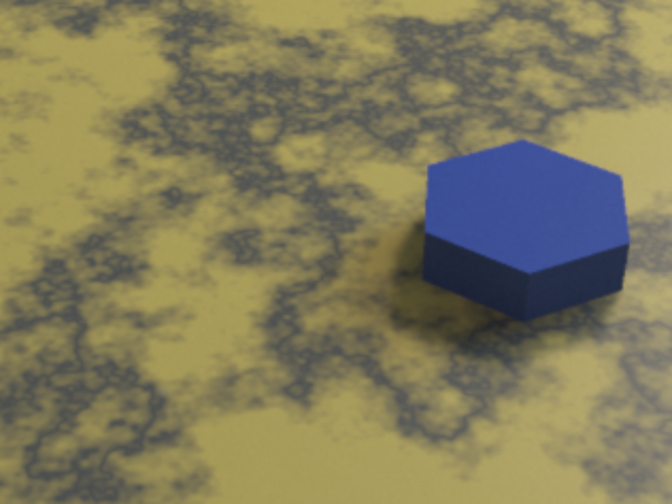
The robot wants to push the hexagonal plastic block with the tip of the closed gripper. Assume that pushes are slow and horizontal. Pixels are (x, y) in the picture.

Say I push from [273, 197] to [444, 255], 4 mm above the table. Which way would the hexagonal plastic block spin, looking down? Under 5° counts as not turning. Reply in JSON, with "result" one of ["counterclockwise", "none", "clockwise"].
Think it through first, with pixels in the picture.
In the picture, it goes mostly right.
The center of mass is at [523, 227]. Projected to the push's height, it's at [522, 235].
The push's line passes below the center of mass.
Pushing right, below the center of mass, turns it counterclockwise.
Answer: {"result": "counterclockwise"}
